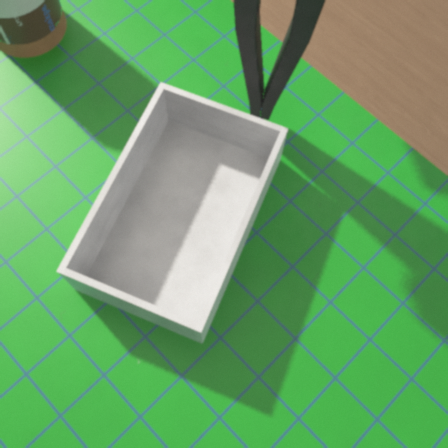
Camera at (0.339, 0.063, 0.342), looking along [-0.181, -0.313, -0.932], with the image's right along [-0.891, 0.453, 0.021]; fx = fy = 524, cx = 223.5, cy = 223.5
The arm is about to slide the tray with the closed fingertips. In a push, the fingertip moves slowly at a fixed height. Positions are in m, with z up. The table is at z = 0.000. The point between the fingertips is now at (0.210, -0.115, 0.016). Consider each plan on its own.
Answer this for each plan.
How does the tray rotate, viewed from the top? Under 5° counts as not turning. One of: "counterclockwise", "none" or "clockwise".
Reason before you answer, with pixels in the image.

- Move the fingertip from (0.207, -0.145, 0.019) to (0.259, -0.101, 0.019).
Center of mass: (181, 212)
Path: (245, 73) to (209, 147)
Looking along the push, its line passes 0.001 m right of the center of mass.
That leaves almost no lever to turn it.
Answer: none

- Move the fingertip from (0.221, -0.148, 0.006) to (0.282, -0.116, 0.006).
Center of mass: (181, 212)
Path: (226, 88) to (171, 152)
Looking along the push, its line passes 0.036 m right of the center of mass.
Pushing on the right turns it counterclockwise.
Answer: counterclockwise

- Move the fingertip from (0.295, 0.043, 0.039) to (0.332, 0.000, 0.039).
Center of mass: (181, 212)
Path: (265, 356) to (173, 317)
Looking along the push, its line passes 0.070 m left of the center of mass.
Pushing on the left turns it clockwise.
Answer: clockwise

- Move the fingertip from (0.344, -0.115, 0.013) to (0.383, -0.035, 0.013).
Center of mass: (181, 212)
Path: (90, 183) to (79, 312)
Looking along the push, its line passes 0.063 m right of the center of mass.
Pushing on the right turns it counterclockwise.
Answer: counterclockwise

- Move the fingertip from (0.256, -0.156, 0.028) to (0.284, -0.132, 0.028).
Center of mass: (181, 212)
Path: (179, 79) to (157, 120)
Looking along the push, its line passes 0.041 m right of the center of mass.
Pushing on the right turns it counterclockwise.
Answer: counterclockwise
